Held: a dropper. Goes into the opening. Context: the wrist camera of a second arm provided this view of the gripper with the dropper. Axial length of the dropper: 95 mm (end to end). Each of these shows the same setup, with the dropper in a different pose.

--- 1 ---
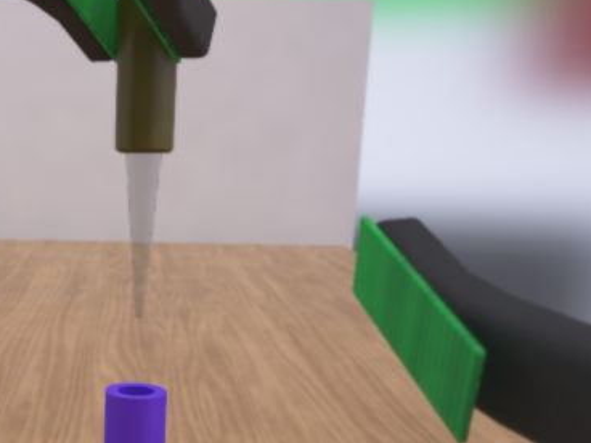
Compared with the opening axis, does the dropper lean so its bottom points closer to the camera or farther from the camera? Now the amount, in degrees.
0°
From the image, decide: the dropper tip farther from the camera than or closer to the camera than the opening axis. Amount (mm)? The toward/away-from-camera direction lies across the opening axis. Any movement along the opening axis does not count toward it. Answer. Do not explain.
0.0 mm
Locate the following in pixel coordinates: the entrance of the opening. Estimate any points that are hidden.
(136, 390)

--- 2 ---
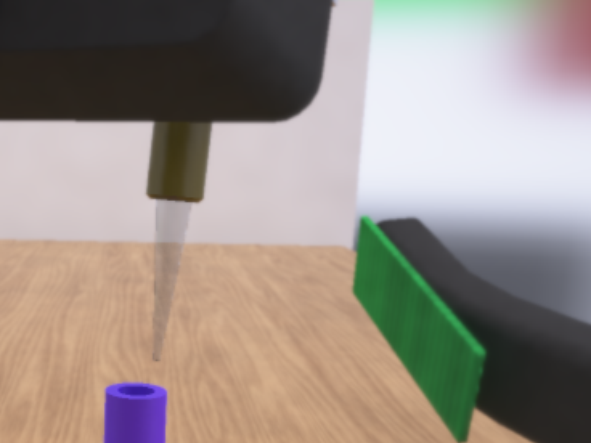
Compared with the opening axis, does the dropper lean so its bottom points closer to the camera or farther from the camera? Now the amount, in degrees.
4° closer
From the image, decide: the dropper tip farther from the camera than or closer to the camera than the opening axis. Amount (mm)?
0.5 mm farther
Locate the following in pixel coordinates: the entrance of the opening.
(136, 390)

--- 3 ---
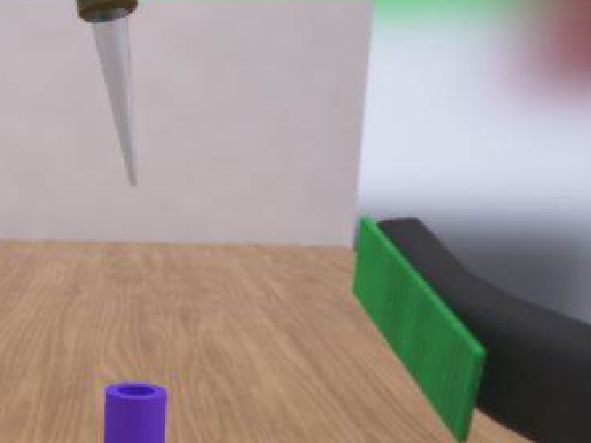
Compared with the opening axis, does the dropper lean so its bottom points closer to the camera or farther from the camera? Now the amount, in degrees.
7° closer
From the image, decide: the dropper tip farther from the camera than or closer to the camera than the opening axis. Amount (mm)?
4.4 mm closer
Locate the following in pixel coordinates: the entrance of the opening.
(136, 390)

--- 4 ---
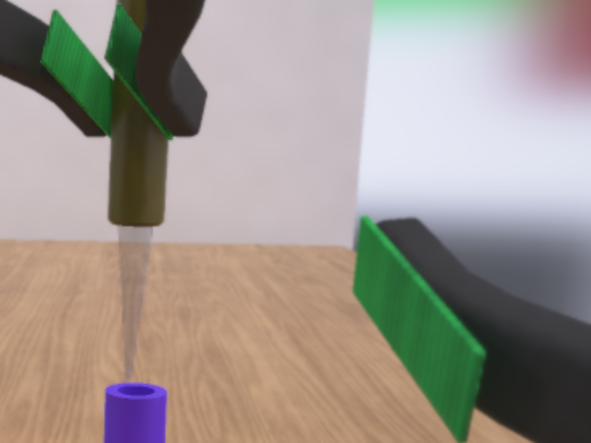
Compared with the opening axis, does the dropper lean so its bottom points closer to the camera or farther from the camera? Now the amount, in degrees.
0°
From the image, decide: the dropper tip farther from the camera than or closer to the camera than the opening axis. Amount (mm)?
4.5 mm farther
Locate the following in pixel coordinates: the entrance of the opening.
(136, 390)

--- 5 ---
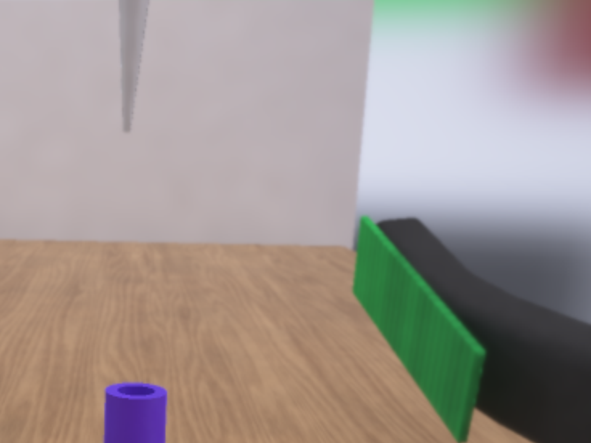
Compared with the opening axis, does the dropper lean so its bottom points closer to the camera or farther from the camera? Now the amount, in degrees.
1° farther
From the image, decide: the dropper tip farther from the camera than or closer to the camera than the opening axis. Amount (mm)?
2.1 mm farther
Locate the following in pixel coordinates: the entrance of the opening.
(136, 390)

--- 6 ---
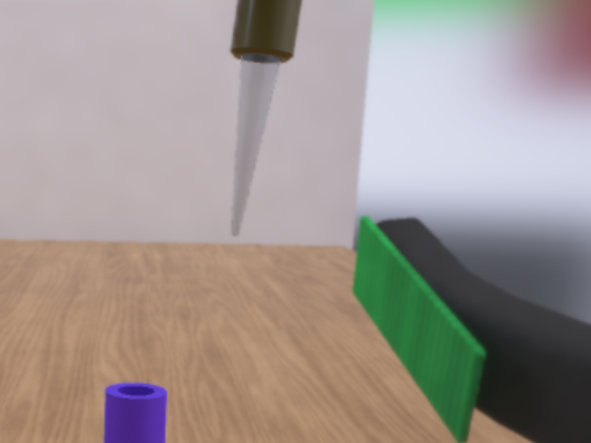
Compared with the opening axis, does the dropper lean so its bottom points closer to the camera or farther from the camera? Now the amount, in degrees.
4° closer
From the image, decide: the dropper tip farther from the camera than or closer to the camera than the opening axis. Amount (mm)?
7.0 mm closer
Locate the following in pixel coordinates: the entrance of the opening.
(136, 390)

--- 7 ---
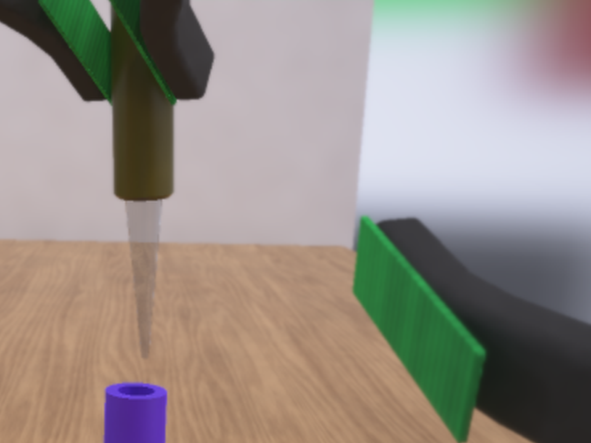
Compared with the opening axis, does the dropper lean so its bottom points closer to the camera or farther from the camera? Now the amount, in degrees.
5° farther
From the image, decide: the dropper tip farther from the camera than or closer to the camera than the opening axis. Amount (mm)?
2.2 mm closer
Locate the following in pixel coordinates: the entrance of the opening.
(136, 390)

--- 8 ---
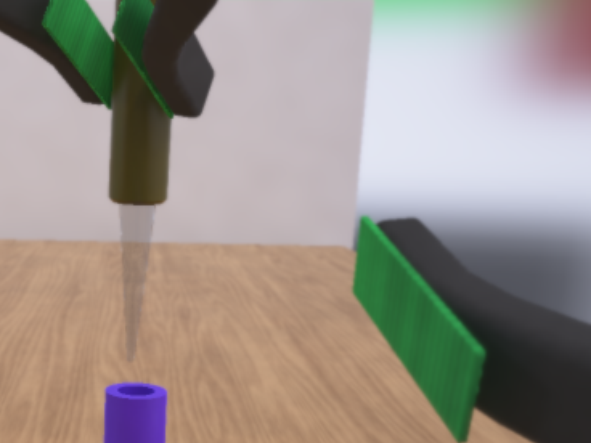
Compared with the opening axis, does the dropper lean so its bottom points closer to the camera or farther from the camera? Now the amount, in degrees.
3° farther
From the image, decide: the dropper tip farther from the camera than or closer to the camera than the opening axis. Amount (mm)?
0.3 mm farther
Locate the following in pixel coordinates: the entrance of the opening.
(136, 390)
